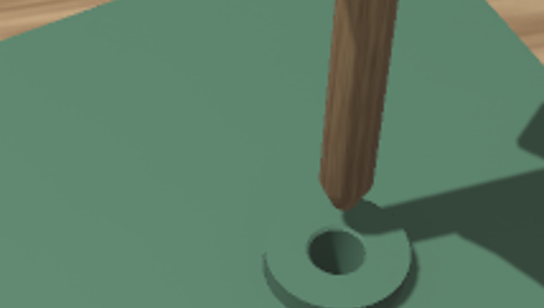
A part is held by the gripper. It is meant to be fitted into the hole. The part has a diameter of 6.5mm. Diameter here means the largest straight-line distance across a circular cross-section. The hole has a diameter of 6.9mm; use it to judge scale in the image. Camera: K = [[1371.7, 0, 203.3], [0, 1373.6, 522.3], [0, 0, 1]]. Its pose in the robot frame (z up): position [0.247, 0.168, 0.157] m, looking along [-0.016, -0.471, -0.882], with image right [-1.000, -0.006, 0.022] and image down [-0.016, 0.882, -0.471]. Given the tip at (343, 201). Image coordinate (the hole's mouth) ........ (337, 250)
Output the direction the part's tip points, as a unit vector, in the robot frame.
[-0.03, 0.04, -1.00]
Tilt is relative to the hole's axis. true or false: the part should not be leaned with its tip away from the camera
false
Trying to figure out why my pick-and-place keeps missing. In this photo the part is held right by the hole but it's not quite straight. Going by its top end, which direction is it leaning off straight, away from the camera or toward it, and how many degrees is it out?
Away from the camera, 2°
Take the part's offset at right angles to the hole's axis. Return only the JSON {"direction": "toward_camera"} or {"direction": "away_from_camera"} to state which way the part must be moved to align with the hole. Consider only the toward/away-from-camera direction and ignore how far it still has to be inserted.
{"direction": "toward_camera"}
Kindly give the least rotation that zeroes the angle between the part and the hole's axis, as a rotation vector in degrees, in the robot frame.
[-2, -2, 0]
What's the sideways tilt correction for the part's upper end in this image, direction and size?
Right, 2°
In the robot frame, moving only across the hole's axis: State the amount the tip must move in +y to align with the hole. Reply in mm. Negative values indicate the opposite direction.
4.5
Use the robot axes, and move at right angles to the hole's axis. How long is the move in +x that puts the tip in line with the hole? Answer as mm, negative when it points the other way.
0.5
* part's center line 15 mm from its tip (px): (354, 105)
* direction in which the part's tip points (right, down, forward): [0.01, 0.51, 0.86]
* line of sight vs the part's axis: 44 deg
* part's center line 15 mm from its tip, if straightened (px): (358, 110)
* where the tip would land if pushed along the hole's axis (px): (340, 220)
